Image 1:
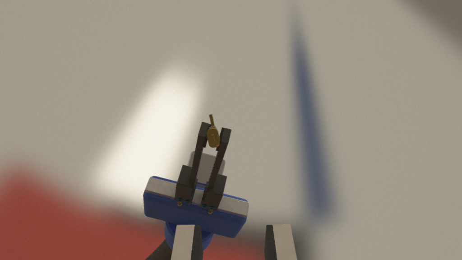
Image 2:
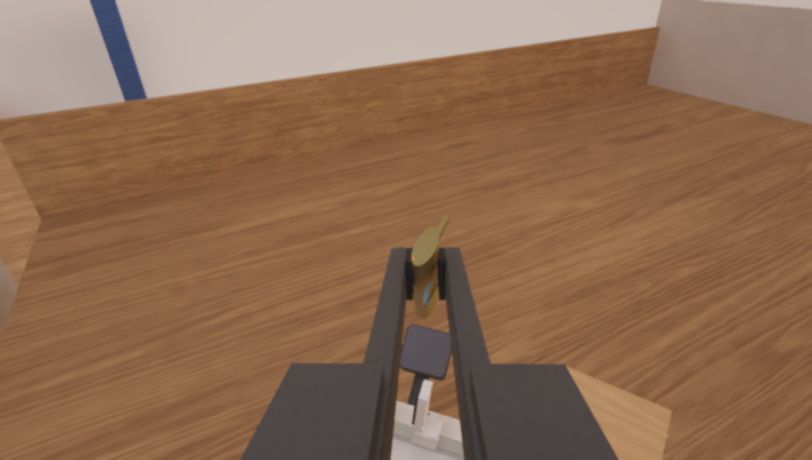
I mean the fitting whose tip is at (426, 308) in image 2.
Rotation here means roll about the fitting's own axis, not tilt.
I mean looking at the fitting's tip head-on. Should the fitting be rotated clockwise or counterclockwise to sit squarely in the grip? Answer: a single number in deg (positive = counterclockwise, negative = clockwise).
-27
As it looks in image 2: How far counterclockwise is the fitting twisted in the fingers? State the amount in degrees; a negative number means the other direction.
-27
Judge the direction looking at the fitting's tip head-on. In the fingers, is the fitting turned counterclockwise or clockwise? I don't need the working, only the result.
counterclockwise
